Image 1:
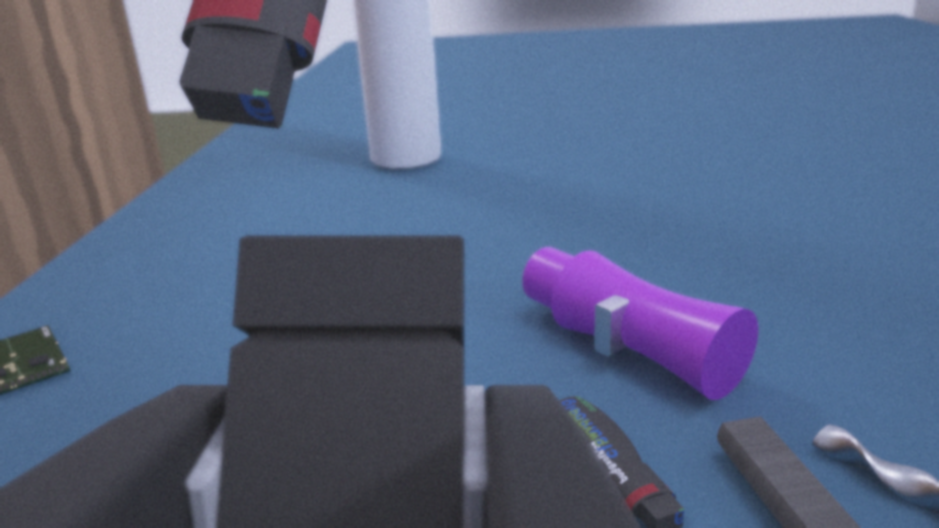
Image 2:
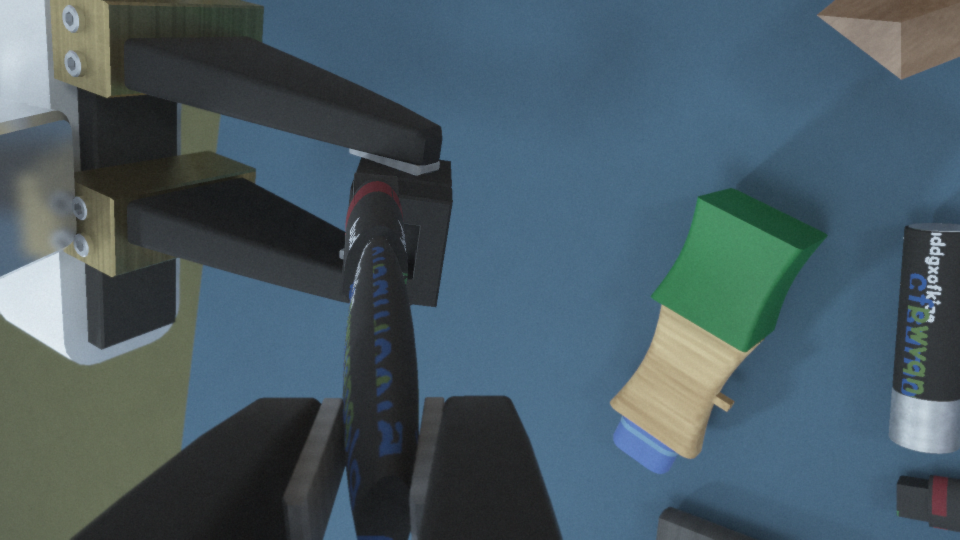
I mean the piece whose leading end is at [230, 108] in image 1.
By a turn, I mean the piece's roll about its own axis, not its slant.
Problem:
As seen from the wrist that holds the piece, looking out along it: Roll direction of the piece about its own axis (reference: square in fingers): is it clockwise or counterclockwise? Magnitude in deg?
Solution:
Clockwise, 9.6 deg
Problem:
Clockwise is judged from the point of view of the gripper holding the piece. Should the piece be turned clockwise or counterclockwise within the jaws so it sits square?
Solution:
Counterclockwise
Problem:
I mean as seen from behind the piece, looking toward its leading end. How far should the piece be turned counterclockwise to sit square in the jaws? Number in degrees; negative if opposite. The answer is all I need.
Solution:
+9.6
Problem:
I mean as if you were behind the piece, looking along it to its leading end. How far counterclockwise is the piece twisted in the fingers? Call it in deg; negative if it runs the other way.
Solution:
-9.6
